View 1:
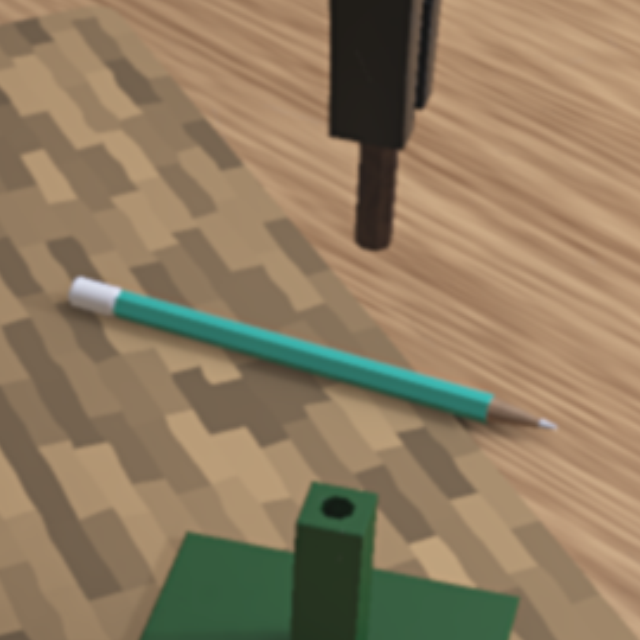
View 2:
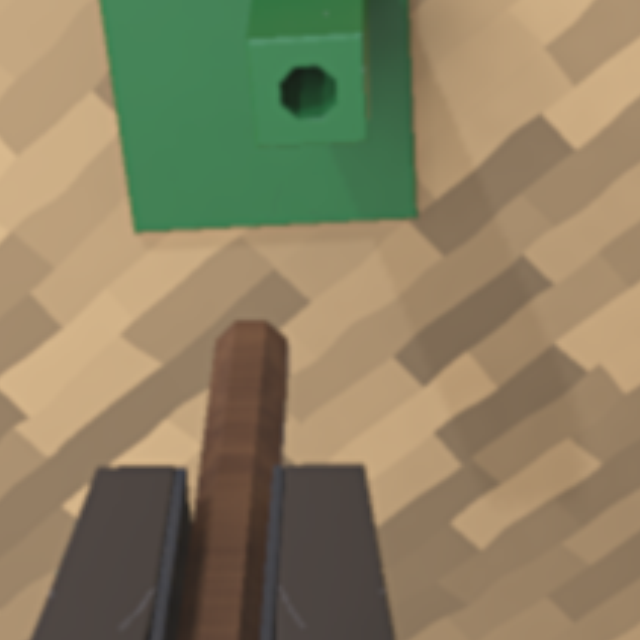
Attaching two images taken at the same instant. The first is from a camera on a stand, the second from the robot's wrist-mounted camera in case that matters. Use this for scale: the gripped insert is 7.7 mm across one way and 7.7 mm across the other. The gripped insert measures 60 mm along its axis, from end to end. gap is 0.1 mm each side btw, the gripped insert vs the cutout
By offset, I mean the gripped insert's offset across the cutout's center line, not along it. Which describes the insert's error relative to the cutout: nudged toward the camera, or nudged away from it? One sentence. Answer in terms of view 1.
It's nudged away from the camera.
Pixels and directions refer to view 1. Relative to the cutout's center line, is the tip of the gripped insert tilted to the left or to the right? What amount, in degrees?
0°
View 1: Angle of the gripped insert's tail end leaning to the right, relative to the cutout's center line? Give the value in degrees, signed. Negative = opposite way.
0
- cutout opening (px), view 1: (337, 507)
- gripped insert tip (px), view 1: (373, 241)
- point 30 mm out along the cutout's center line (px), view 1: (343, 406)
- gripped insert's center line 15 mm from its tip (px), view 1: (377, 182)
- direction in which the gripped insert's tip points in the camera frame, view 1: [0.00, 0.78, 0.63]
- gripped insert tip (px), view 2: (253, 350)
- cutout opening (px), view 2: (308, 93)
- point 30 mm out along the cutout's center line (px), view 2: (301, 191)
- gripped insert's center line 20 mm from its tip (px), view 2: (242, 459)
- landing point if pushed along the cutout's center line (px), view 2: (280, 69)
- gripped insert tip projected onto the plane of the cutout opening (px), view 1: (356, 500)
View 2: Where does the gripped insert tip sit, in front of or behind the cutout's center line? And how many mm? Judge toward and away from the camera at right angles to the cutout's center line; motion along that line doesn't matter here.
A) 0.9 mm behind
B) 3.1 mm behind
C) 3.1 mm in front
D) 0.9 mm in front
C
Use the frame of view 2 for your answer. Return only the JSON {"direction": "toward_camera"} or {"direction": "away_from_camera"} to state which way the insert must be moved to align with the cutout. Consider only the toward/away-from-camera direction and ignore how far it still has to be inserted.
{"direction": "away_from_camera"}
